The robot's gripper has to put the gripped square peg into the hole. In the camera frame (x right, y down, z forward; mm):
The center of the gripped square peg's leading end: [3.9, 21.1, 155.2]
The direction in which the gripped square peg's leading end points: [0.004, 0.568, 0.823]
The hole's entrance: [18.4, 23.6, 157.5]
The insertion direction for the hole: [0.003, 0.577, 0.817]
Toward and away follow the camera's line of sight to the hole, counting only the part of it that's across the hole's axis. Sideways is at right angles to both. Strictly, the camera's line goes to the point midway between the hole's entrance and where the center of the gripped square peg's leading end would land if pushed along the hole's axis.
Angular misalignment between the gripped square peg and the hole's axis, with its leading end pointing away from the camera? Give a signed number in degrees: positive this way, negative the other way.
0.6
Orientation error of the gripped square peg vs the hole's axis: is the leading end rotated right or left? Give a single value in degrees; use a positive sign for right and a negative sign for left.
0.0
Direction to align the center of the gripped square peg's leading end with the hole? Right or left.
right
